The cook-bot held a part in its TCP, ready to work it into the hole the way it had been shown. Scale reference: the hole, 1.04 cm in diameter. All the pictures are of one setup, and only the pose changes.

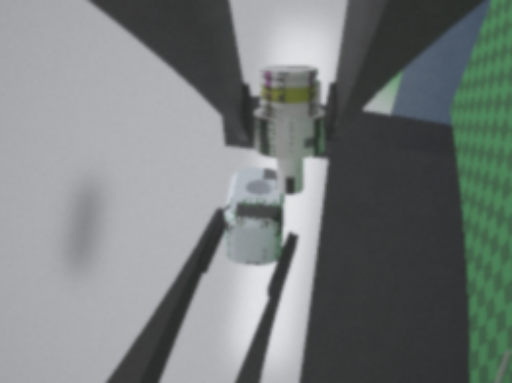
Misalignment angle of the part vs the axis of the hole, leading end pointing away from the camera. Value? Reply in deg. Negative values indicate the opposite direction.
-8

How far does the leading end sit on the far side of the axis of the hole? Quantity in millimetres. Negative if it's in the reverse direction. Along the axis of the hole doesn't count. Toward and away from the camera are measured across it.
-7.3
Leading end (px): (290, 189)
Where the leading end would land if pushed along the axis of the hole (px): (289, 199)

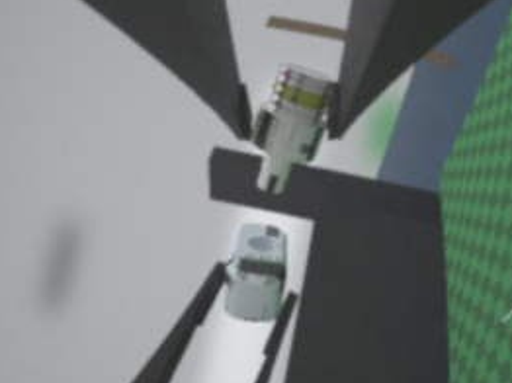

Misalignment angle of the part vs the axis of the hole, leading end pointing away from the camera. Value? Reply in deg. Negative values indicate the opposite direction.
0

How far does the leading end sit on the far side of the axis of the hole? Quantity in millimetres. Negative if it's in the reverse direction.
3.8
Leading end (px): (269, 186)
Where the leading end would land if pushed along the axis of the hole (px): (262, 238)

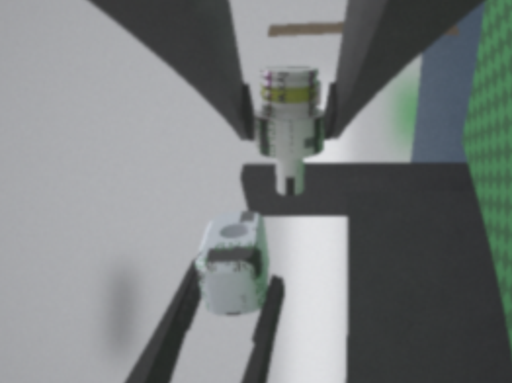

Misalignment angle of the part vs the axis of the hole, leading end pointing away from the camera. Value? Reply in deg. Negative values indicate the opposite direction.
1

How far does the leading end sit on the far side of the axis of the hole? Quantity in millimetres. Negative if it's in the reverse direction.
9.1
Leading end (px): (290, 189)
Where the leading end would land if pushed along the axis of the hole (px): (292, 211)

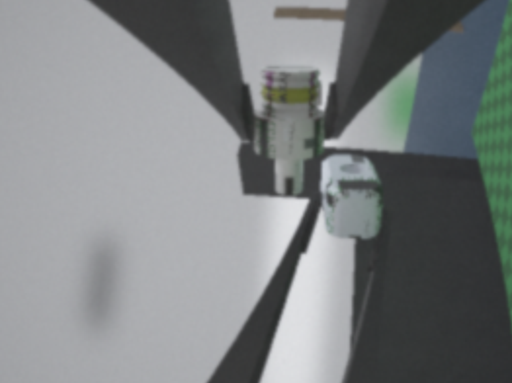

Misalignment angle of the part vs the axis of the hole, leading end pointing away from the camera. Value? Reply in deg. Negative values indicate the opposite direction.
-1

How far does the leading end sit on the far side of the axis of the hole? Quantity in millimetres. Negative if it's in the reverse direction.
-21.4
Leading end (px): (288, 189)
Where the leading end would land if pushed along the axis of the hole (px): (288, 190)

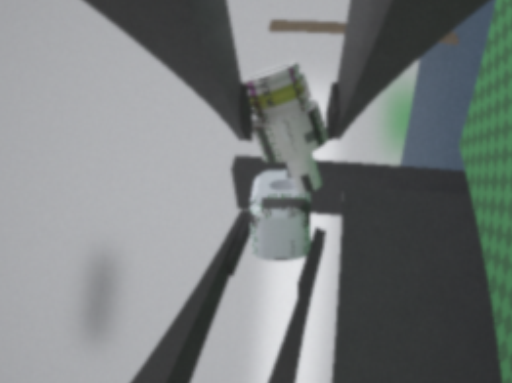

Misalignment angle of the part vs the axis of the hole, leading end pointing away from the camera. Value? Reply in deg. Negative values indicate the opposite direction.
1

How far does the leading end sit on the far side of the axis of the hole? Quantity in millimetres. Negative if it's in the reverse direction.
-7.2
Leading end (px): (309, 186)
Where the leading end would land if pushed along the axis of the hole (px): (309, 193)

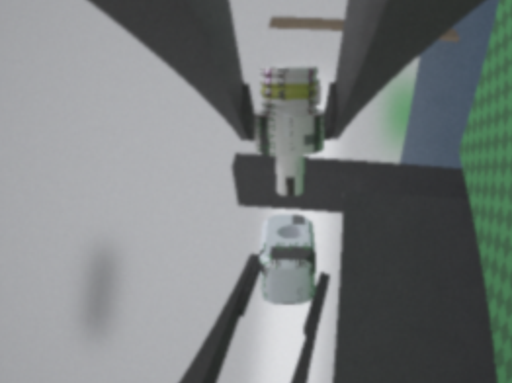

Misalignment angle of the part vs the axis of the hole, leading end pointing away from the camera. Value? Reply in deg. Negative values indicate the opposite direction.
-6

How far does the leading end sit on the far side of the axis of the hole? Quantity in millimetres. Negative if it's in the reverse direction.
-10.4
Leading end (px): (290, 191)
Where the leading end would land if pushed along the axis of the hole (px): (290, 245)

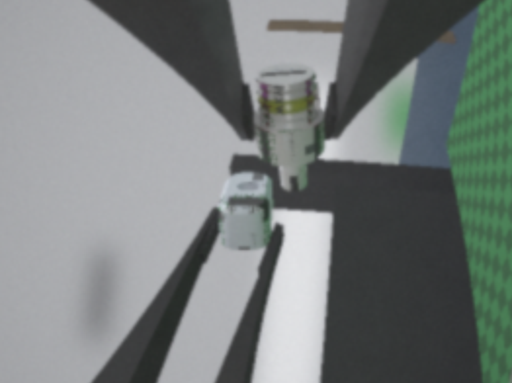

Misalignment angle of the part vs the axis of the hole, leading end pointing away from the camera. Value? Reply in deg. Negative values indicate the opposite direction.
13

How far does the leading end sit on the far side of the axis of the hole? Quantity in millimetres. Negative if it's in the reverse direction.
-27.7
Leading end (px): (294, 183)
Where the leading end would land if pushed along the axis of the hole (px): (294, 214)

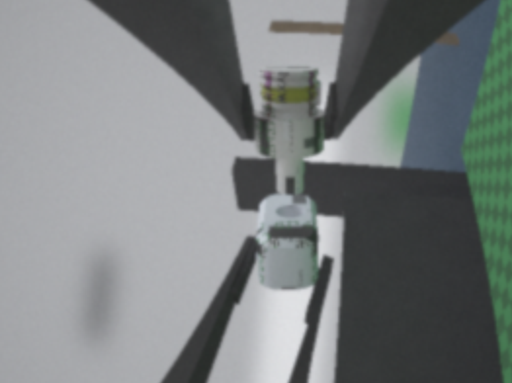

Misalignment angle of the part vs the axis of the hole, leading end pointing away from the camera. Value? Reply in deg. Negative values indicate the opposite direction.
0

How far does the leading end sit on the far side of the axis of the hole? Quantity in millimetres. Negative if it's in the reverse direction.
0.0
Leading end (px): (290, 189)
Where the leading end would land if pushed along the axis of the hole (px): (290, 211)
